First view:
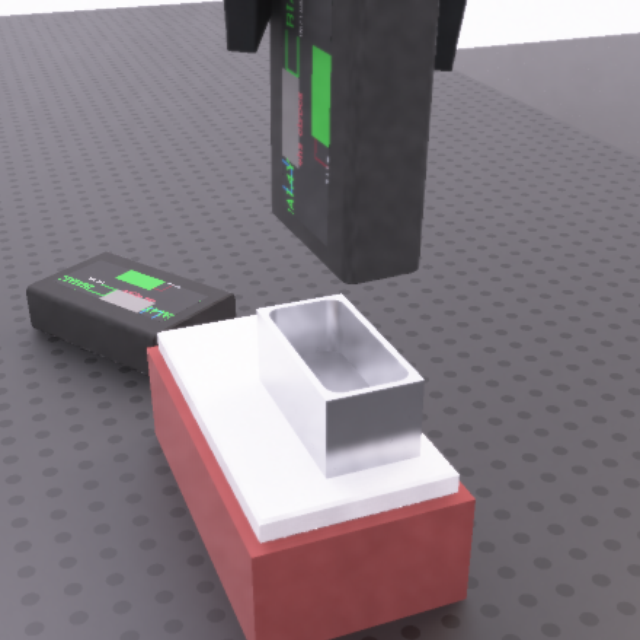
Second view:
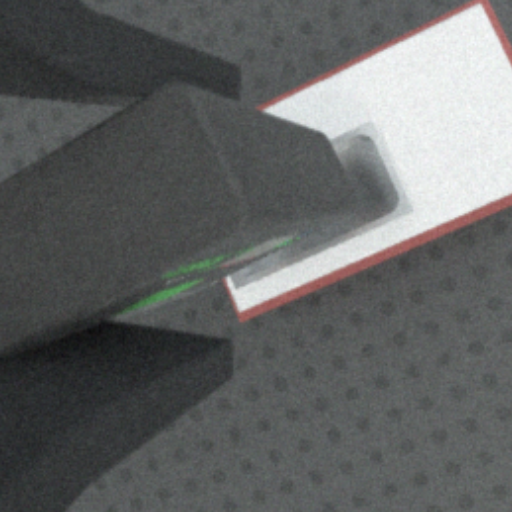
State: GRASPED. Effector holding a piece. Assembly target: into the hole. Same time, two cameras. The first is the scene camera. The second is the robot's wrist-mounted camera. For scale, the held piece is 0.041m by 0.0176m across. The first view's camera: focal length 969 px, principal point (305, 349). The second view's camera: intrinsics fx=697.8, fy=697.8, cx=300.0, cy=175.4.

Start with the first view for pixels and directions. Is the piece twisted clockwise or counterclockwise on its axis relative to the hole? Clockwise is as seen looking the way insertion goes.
Counterclockwise

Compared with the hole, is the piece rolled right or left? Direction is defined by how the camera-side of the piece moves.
Right

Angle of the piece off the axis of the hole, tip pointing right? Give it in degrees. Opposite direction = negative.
-1

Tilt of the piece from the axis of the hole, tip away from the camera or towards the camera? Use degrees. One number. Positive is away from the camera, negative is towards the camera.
+2

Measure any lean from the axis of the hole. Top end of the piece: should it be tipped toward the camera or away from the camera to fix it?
away

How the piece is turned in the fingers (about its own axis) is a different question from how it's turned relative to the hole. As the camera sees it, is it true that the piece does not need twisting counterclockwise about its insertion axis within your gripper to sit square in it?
Yes

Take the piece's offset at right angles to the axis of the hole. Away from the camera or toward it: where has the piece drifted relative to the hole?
Toward it
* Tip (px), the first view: (341, 239)
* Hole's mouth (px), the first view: (334, 342)
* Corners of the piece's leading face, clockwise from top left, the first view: (271, 211), (336, 200), (419, 271), (346, 286)
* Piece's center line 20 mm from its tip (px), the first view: (343, 150)
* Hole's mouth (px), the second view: (302, 206)
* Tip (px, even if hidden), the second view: (252, 213)
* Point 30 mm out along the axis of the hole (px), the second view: (268, 206)
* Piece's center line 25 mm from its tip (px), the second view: (203, 219)
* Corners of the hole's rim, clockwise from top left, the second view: (206, 205), (368, 128), (404, 207), (238, 281)
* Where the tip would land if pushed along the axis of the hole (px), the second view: (285, 212)
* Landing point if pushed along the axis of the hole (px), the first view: (340, 350)

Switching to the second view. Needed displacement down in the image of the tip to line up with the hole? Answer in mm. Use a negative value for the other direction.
-1
